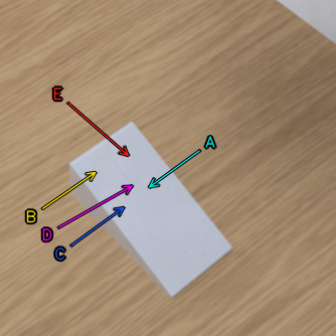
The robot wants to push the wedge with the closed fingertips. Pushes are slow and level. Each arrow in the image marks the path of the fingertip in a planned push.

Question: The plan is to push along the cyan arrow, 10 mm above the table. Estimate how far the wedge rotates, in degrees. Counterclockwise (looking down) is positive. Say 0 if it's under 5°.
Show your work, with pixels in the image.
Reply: The push goes from [199, 150] to [149, 186].
In the image, it goes mostly left.
The center of mass is at [136, 197].
The push's line passes through the center of mass.
Pushing left, through the center of mass, slides it with almost no turn.
Answer: 0
